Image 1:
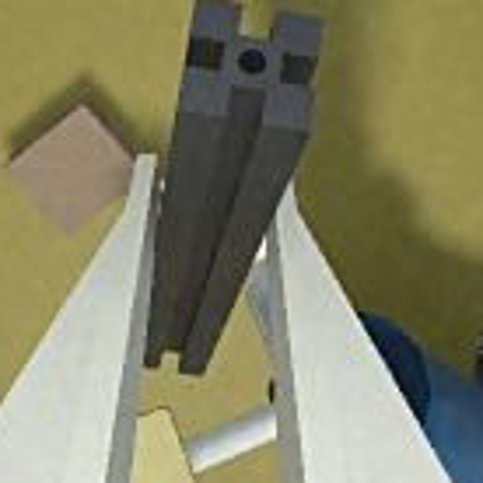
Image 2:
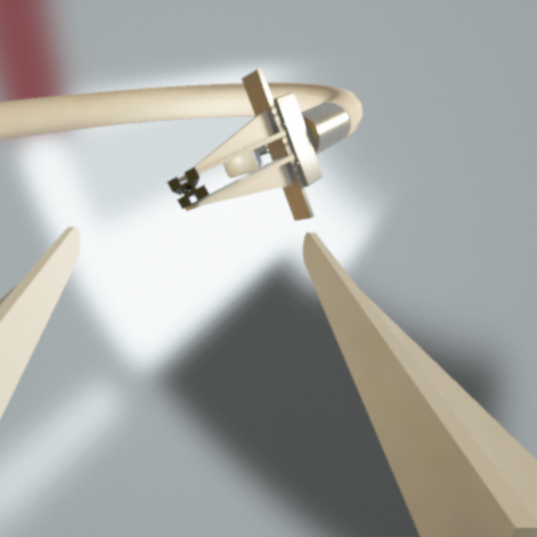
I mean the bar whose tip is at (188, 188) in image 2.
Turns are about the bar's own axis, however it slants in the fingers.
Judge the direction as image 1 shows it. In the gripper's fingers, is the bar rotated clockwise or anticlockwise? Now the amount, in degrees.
Clockwise, 7 degrees
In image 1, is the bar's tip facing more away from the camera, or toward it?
Away
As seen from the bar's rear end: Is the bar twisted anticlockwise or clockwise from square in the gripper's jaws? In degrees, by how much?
Clockwise, 7 degrees
